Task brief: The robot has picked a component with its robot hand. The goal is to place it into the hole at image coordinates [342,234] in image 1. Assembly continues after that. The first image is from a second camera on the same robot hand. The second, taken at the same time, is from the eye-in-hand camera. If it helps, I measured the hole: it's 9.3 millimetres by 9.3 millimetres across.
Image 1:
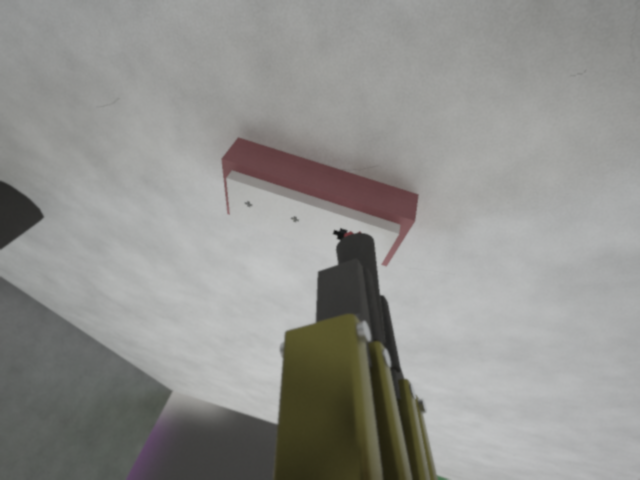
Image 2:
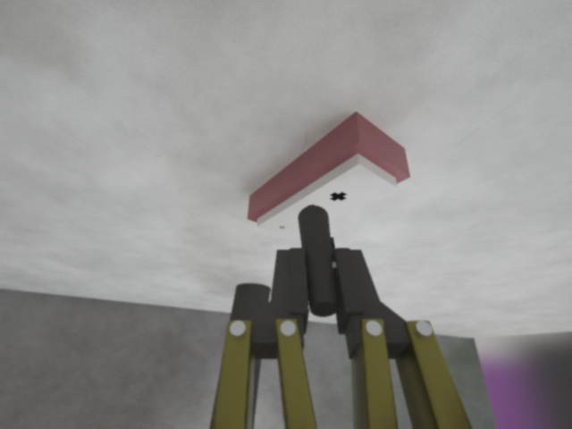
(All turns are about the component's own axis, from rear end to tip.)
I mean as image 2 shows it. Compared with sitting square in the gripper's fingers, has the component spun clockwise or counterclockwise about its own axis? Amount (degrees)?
14° counterclockwise
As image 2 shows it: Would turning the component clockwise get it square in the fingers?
yes
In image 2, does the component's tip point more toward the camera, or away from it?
away
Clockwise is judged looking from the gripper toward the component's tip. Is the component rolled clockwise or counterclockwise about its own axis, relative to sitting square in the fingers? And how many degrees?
14° counterclockwise
